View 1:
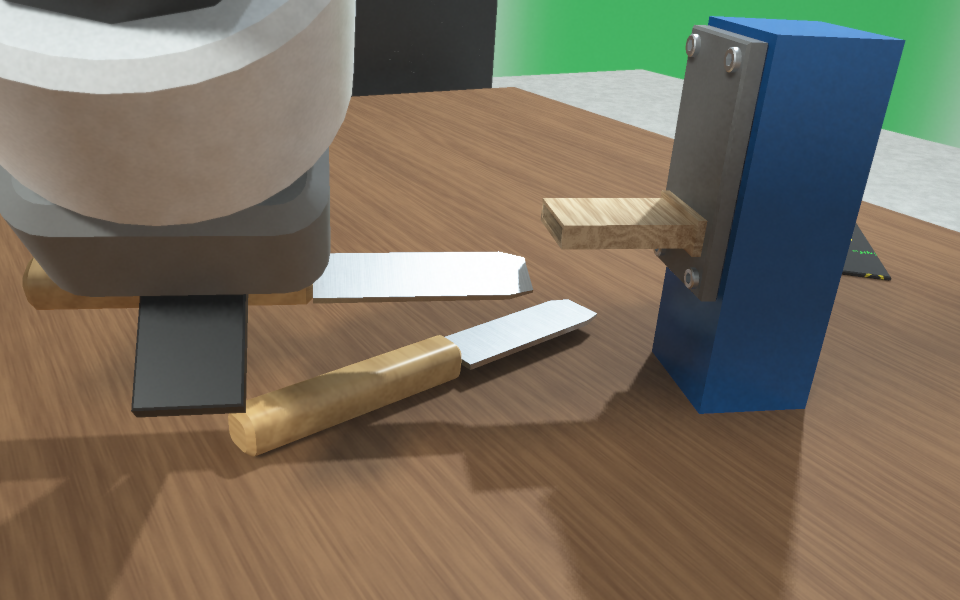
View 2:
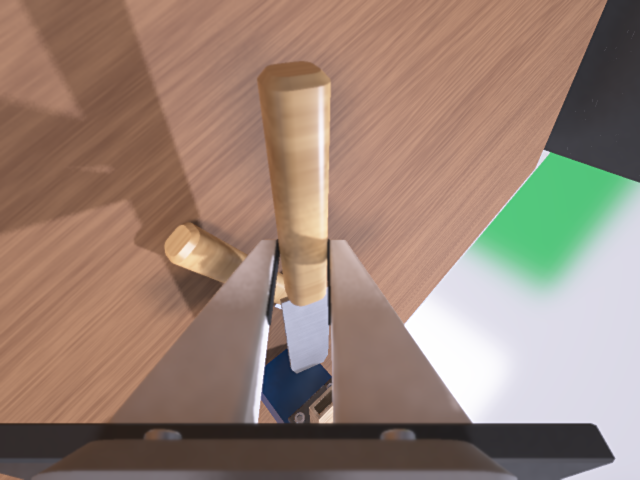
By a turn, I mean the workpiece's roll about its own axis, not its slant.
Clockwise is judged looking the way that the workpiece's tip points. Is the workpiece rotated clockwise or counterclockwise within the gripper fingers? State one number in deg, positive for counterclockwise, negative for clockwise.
24
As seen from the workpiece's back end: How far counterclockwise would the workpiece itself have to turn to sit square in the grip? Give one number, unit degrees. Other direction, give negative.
-24
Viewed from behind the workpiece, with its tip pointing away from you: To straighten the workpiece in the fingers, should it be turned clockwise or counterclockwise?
clockwise
